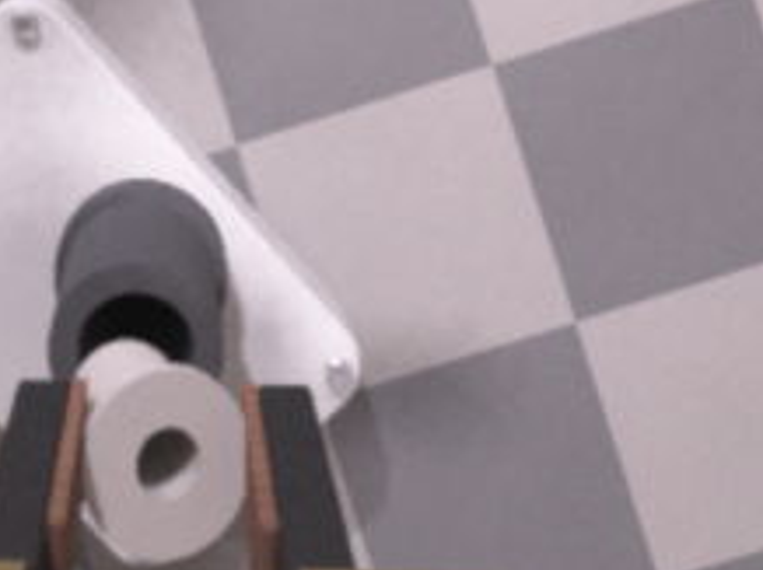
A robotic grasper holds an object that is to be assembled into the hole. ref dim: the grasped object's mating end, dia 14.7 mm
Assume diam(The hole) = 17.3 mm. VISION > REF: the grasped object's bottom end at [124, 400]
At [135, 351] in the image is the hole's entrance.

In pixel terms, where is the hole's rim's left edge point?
[76, 346]

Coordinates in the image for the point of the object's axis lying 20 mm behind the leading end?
[162, 455]

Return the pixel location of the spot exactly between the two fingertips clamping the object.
[163, 430]

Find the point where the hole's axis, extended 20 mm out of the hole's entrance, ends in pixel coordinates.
[130, 424]

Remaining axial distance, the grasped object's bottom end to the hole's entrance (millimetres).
14.4 mm

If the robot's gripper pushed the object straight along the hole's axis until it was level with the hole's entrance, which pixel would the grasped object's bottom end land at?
[128, 350]

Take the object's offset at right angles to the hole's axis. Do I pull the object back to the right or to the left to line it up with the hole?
right

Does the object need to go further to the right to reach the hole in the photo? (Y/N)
Y

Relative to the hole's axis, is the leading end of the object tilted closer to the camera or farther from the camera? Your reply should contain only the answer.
farther

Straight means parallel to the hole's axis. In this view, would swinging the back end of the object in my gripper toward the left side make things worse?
No

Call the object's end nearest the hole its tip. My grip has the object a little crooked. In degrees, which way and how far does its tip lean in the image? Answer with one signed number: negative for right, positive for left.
15°
